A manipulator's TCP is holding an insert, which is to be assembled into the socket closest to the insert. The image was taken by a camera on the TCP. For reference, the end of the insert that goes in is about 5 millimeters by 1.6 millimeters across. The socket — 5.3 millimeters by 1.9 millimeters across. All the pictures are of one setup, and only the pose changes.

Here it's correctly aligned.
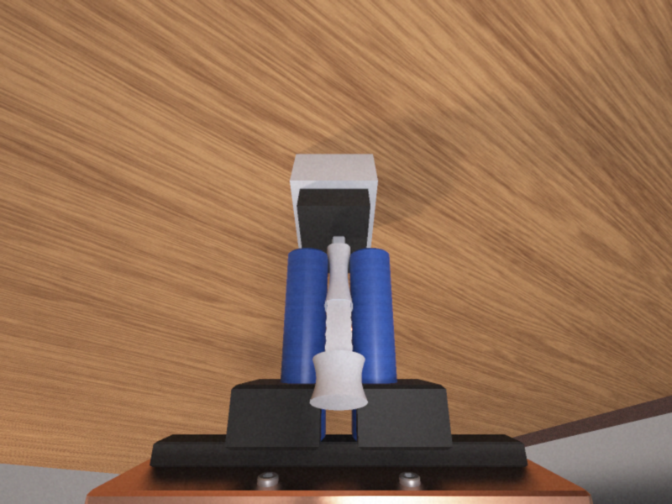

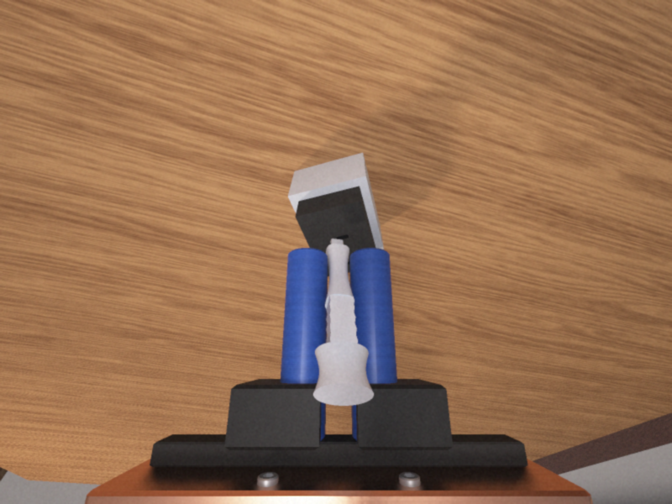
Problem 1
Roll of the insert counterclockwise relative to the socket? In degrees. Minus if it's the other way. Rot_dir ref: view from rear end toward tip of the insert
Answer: -26
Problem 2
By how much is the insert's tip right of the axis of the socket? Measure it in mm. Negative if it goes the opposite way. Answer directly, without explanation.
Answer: -2
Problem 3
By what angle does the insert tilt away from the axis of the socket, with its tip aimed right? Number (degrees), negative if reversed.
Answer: -2
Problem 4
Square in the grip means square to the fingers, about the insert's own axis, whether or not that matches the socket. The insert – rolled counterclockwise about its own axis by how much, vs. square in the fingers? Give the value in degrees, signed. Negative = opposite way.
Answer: -10
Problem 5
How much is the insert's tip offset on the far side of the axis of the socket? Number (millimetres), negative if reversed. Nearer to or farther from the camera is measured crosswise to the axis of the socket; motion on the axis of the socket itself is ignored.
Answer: -3
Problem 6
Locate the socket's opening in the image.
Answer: (342, 237)

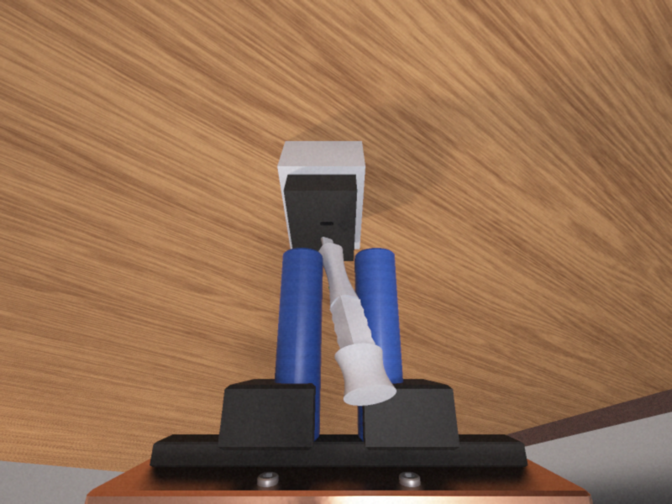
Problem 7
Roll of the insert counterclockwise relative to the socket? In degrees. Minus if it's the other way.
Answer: -29
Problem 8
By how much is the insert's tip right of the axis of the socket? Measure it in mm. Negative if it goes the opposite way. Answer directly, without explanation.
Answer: 0
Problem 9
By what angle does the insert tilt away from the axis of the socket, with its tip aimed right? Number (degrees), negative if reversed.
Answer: -12
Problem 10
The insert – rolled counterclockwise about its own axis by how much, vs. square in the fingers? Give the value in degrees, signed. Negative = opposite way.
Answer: -29
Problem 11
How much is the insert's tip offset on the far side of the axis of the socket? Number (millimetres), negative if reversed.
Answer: 4
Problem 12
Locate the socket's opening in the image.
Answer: (326, 223)

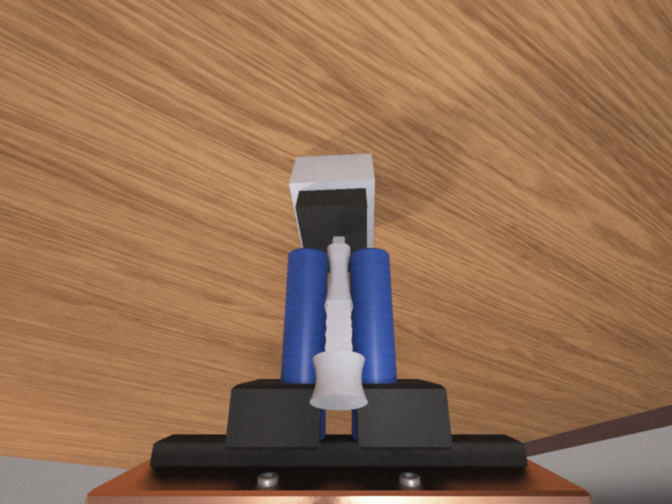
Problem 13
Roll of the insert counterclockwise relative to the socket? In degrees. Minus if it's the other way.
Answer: -4
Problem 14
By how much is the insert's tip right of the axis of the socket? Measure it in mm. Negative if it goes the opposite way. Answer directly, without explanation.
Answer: 0
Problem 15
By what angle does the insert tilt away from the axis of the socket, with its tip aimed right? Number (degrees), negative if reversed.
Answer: -1
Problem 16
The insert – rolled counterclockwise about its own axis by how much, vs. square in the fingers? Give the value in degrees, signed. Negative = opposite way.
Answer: 0
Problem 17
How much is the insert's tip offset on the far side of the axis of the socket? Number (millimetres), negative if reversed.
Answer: -1
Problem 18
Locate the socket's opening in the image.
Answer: (338, 237)
